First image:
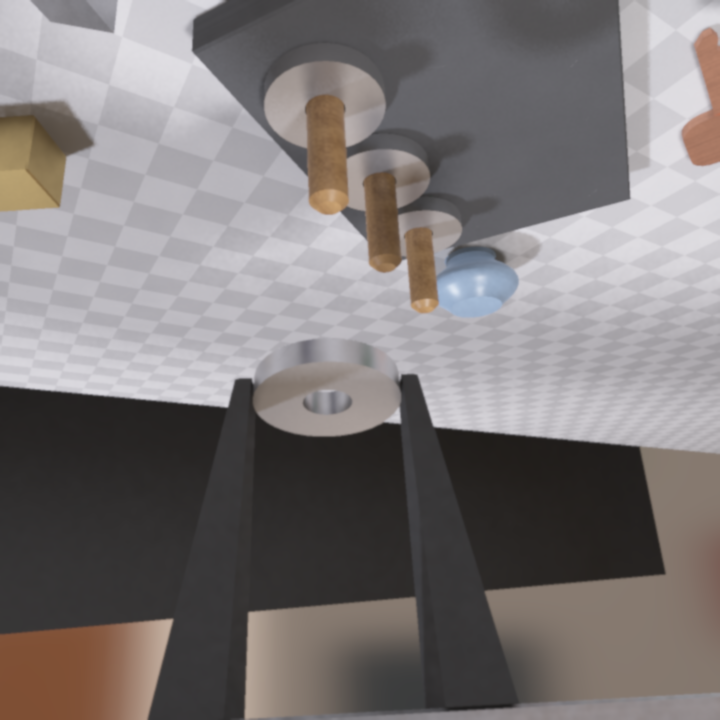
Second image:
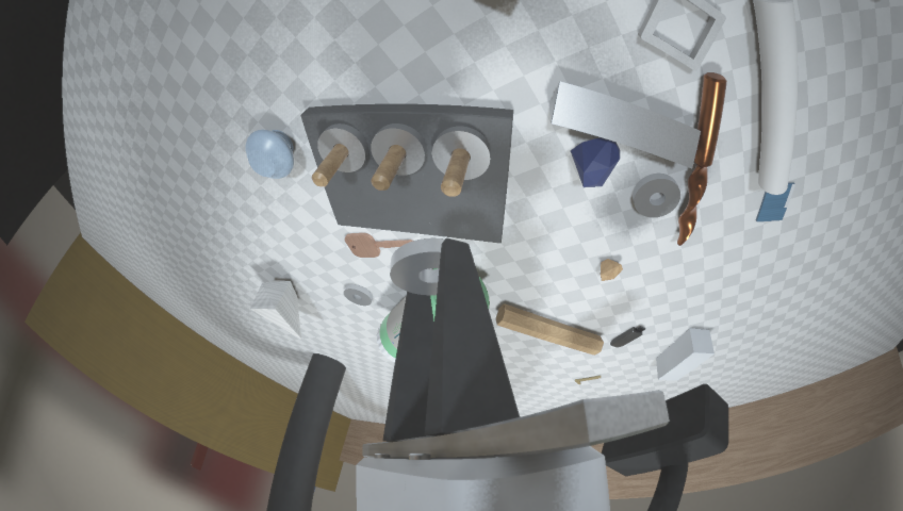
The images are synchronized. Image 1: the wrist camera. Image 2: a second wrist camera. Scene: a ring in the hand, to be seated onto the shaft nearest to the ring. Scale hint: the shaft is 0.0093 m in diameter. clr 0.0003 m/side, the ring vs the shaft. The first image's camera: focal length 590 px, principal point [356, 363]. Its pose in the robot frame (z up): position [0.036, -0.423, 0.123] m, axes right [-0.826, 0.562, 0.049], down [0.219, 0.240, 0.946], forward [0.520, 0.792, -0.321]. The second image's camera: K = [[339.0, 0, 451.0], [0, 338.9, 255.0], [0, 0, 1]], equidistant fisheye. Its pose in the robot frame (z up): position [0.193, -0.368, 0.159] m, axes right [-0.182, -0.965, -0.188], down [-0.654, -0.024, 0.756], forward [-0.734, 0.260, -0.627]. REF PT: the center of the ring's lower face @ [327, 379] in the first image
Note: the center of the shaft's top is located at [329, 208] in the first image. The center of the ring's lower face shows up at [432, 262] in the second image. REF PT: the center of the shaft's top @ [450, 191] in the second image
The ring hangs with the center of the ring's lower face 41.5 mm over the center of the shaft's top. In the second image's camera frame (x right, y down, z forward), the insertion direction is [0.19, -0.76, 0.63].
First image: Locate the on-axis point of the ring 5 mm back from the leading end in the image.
[327, 400]
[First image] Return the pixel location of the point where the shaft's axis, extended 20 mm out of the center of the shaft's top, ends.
[332, 286]
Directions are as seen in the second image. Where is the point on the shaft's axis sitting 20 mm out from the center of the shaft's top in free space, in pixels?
[440, 222]
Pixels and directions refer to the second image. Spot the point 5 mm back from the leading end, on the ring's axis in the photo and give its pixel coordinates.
[432, 274]
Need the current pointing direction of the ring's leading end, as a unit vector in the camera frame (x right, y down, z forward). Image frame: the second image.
[-0.05, -0.83, 0.55]
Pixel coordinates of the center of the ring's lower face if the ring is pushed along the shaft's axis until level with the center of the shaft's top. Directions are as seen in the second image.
[453, 189]
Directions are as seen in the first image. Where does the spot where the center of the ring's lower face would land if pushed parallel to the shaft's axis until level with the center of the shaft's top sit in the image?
[321, 206]
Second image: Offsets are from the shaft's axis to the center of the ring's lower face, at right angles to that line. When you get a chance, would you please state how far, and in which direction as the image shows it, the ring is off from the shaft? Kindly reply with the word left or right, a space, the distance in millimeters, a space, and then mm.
right 1 mm
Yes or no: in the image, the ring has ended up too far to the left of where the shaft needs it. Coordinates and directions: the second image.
No
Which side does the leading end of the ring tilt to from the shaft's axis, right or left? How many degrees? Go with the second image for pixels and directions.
Left, 15 degrees
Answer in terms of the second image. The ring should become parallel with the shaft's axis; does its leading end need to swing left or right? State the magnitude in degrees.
Right, 15 degrees
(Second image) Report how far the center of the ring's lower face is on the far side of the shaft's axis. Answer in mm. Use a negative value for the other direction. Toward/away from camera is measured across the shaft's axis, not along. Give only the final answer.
-2
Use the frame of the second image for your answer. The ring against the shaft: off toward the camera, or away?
toward the camera
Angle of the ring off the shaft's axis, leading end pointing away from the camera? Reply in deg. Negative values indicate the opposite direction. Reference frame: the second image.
-3
